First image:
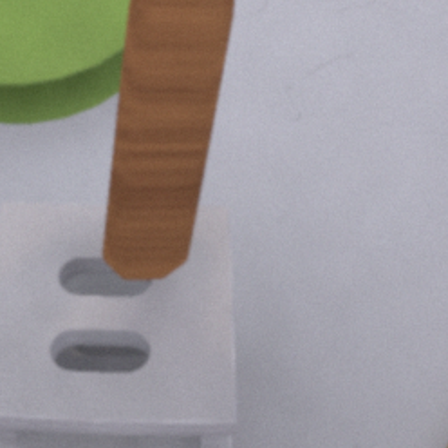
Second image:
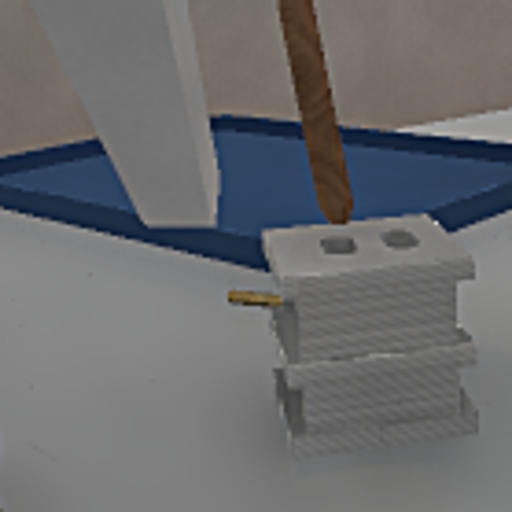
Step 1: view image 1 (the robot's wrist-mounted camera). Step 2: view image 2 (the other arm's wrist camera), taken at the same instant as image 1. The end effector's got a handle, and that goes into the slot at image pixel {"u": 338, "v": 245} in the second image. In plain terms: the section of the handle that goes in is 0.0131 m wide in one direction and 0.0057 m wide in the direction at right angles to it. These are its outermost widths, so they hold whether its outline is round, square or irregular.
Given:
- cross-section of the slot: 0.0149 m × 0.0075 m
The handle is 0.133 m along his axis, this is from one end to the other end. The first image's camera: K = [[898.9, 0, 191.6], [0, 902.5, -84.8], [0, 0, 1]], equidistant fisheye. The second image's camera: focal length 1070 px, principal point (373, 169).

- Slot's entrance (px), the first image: (105, 276)
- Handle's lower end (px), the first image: (142, 271)
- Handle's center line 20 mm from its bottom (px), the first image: (156, 177)
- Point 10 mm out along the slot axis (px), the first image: (101, 239)
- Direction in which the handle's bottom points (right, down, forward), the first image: [-0.13, 0.90, 0.42]
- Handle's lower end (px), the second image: (339, 222)
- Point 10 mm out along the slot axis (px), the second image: (336, 201)
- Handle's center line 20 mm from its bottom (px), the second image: (322, 136)
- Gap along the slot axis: 3.6 mm
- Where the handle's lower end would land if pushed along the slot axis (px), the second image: (340, 237)
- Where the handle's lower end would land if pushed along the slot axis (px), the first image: (143, 284)
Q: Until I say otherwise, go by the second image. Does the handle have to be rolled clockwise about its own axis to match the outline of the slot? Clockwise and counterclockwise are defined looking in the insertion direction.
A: Yes
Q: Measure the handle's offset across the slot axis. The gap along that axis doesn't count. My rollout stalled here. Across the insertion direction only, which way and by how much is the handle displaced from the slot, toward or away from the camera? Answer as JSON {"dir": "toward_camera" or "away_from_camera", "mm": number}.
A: {"dir": "away_from_camera", "mm": 6.2}
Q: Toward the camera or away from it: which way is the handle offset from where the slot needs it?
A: Away
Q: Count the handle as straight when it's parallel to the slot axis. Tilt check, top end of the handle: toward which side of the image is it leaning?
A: Left
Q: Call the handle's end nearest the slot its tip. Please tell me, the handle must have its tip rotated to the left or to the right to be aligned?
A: To the left.
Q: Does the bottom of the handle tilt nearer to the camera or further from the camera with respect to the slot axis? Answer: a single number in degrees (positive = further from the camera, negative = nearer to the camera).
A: -6
